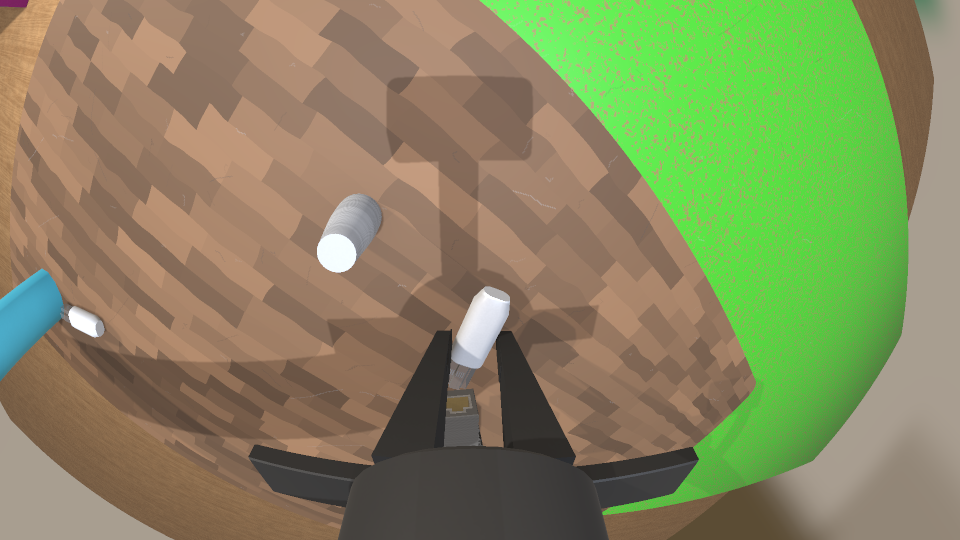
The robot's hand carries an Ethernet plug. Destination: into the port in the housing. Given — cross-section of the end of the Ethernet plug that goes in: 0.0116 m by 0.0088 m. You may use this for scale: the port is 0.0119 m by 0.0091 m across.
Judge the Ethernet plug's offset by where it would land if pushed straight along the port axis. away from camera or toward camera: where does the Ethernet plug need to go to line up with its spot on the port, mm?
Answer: toward camera, 4.6 mm
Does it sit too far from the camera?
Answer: Yes.
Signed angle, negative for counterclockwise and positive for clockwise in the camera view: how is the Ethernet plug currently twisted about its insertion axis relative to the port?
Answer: 8°
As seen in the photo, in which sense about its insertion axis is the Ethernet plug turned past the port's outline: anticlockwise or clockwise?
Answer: clockwise
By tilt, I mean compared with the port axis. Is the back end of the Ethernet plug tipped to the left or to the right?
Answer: right
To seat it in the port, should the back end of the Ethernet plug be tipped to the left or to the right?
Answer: left
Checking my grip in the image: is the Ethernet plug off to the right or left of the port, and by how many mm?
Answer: Left, 0.7 mm
